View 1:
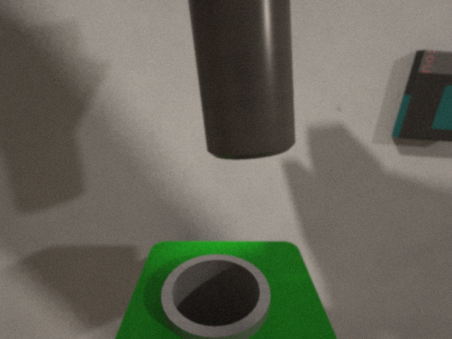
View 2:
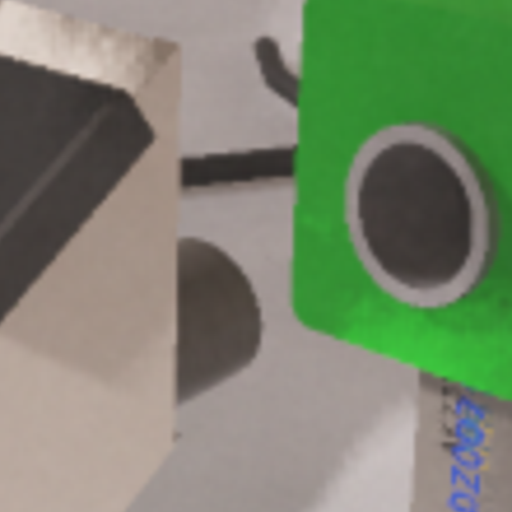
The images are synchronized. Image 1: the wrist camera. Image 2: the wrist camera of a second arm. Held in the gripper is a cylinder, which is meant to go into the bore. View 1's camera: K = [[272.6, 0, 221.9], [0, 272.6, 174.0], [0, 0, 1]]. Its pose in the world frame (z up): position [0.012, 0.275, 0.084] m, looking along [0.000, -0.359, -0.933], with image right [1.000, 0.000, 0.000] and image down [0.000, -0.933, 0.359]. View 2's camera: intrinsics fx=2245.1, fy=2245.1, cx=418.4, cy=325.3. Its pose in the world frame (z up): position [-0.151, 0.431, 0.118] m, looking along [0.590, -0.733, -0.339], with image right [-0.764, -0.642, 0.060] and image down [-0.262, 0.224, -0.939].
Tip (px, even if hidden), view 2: [208, 305]
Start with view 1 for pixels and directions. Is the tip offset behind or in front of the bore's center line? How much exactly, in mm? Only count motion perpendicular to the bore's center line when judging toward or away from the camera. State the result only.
Behind, 7.0 mm
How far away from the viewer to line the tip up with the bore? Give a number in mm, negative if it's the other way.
-7.0
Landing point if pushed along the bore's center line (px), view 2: [368, 256]
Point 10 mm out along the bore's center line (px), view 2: [359, 232]
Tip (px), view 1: [250, 150]
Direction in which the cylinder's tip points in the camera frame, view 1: [0.11, 0.96, 0.28]
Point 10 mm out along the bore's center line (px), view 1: [215, 247]
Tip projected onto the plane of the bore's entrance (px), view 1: [246, 266]
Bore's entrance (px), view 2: [414, 216]
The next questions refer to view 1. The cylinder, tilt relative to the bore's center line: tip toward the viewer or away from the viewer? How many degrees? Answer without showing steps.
Toward, 4.7 deg
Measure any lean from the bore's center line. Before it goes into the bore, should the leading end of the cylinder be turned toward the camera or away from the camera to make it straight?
away
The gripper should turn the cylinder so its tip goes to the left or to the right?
So the tip goes to the left.
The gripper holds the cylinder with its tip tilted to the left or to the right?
The tip is tilted to the right.
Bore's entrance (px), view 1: [215, 288]
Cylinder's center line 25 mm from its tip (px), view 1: [238, 4]
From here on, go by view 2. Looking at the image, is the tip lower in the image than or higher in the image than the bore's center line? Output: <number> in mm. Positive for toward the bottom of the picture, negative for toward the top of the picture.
+3.0
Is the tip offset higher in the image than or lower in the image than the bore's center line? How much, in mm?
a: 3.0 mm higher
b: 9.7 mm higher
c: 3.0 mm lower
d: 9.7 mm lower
c
